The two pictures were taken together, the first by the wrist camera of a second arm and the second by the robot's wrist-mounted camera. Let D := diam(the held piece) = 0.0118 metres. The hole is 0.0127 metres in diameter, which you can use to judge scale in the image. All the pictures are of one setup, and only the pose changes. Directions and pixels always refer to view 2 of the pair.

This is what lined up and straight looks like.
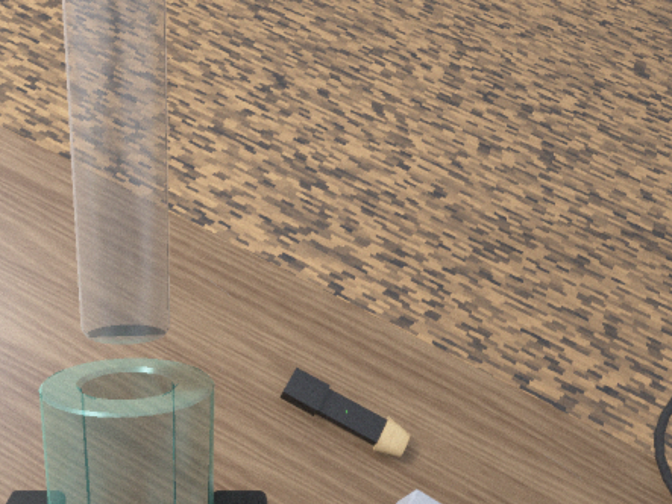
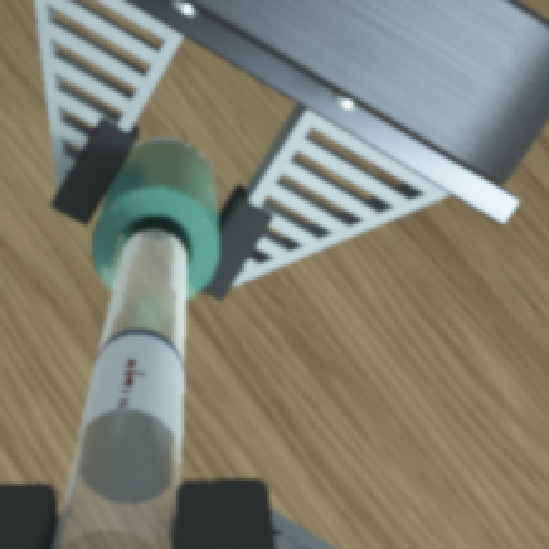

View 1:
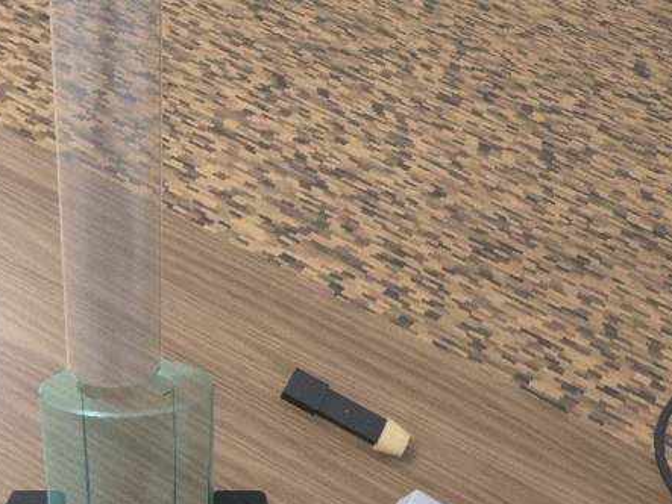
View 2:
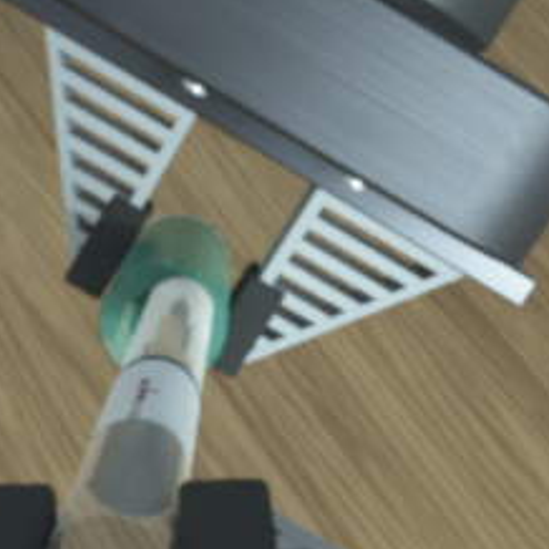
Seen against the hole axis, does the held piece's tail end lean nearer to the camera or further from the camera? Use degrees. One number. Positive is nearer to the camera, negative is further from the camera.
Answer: 2
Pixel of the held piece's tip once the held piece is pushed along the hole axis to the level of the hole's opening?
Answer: (181, 303)
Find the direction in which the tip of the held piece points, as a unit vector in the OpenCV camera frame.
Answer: [0.09, -0.20, 0.98]
